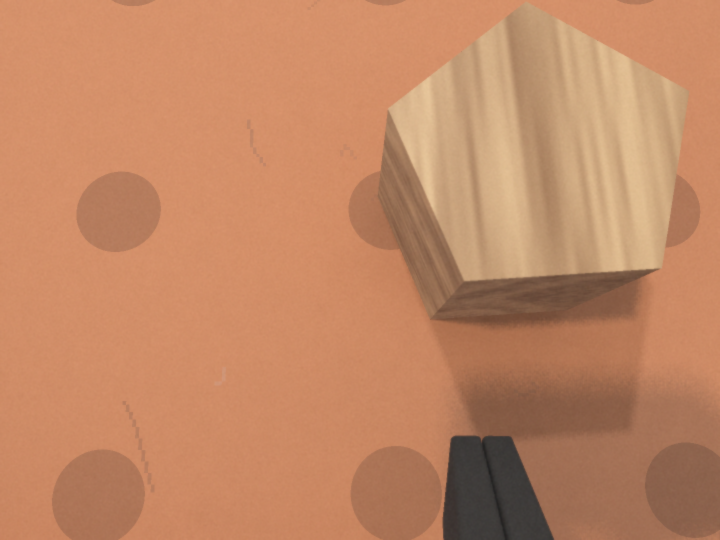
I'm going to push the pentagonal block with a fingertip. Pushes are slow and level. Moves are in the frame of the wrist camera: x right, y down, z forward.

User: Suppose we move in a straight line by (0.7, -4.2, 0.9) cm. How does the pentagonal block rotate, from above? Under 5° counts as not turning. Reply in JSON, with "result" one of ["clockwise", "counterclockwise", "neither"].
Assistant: {"result": "neither"}
